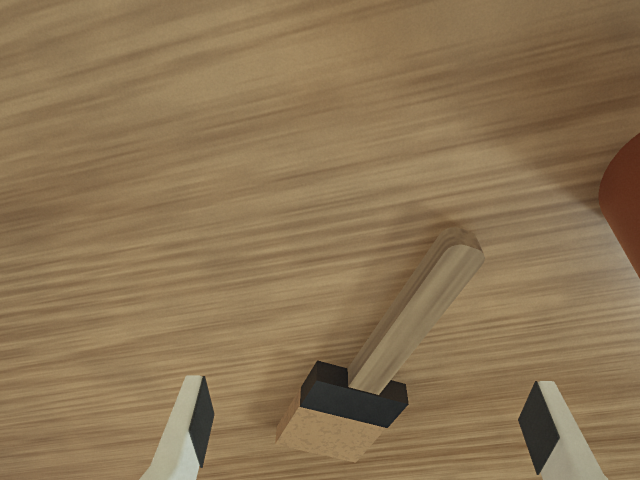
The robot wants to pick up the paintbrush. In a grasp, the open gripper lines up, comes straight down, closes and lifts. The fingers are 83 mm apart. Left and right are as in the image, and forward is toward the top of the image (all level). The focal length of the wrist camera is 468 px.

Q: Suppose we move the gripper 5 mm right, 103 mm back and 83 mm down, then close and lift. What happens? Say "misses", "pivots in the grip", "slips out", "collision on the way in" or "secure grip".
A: secure grip
